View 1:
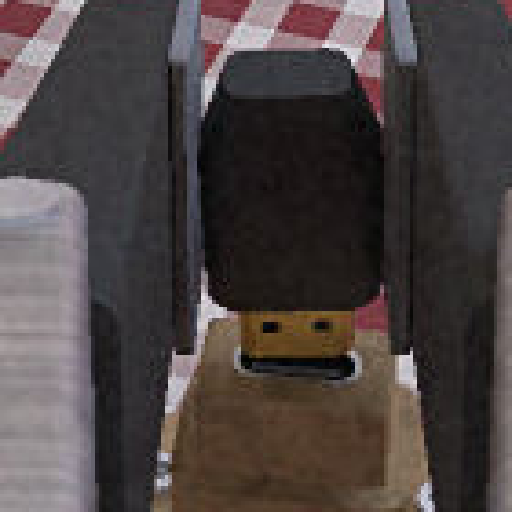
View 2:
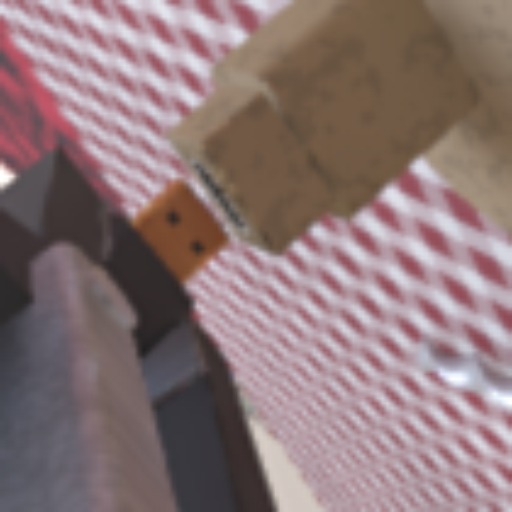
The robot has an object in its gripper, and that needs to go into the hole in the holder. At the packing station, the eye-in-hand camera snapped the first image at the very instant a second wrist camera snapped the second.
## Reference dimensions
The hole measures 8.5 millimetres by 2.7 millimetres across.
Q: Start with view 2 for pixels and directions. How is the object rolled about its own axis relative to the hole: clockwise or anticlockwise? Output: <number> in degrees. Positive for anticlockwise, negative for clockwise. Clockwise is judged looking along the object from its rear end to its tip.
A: 7
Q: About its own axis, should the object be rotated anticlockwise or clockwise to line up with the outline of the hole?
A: Clockwise
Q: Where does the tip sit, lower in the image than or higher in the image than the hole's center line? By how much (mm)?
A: 0.0 mm
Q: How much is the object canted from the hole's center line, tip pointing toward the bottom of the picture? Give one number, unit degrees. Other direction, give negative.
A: -2
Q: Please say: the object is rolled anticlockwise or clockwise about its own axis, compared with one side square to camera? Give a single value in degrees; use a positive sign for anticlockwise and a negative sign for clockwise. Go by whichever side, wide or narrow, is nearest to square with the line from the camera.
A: -17
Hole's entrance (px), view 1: [297, 362]
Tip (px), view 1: [297, 346]
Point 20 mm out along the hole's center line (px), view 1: [297, 154]
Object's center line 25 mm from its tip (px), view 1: [287, 75]
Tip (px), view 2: [205, 208]
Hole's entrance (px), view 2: [219, 196]
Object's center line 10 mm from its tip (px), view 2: [128, 278]
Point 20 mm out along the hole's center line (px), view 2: [60, 333]
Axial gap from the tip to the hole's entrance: 1.8 mm
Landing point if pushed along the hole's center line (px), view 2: [220, 196]
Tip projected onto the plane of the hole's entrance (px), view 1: [297, 363]
